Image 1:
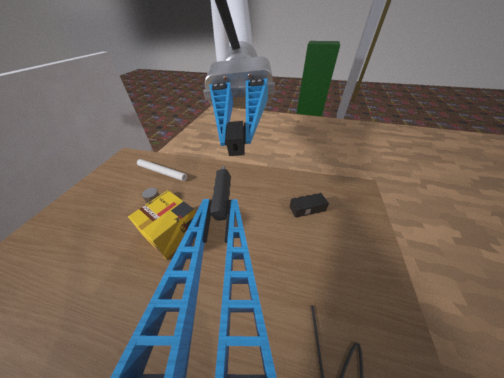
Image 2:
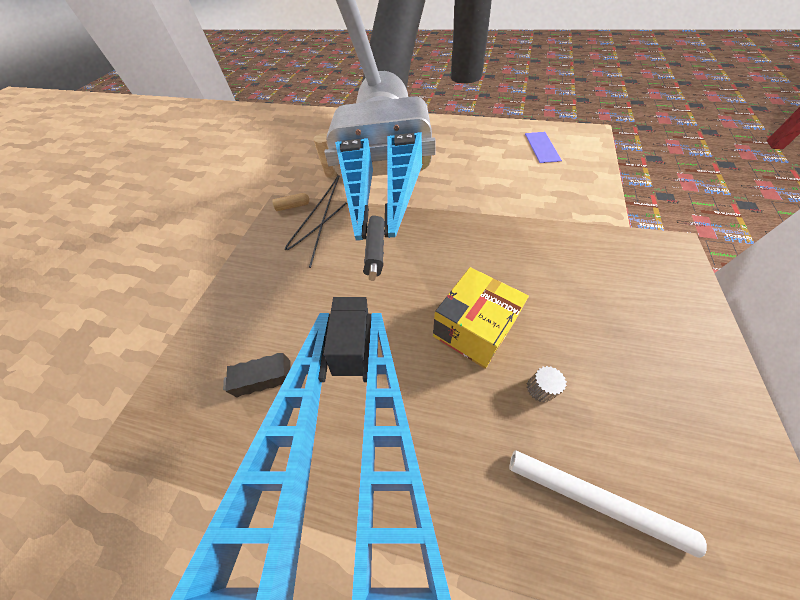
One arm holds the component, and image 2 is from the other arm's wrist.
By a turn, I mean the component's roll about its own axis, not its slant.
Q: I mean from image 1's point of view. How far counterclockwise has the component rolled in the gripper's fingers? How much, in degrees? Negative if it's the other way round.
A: 19

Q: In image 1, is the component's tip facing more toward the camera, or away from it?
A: Away
